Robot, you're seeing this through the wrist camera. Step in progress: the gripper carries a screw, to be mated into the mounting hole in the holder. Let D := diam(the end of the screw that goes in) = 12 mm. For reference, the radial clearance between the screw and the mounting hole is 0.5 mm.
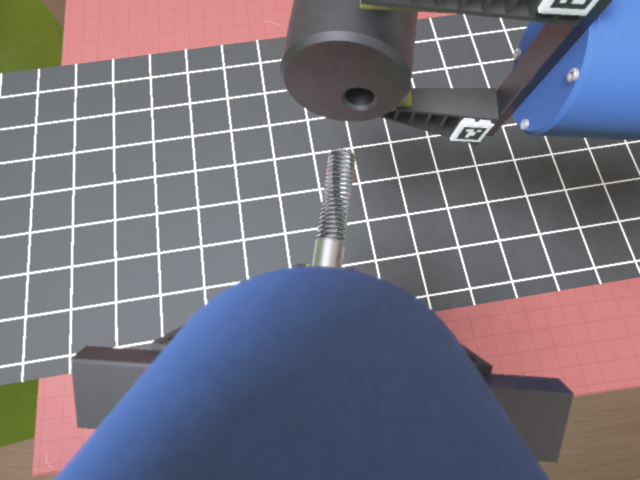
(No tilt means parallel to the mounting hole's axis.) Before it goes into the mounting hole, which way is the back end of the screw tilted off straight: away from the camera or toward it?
The back end is tilted 2.6° toward the camera.

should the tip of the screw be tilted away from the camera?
no

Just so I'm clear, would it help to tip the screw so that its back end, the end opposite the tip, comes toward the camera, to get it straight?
No

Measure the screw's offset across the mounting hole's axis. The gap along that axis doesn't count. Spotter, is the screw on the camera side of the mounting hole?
No

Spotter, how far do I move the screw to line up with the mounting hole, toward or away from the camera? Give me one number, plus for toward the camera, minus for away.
+3 mm

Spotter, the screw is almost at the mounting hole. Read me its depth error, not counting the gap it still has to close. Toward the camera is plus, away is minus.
-3 mm

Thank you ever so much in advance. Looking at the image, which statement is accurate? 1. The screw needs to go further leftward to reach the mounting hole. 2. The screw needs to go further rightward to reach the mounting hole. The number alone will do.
2
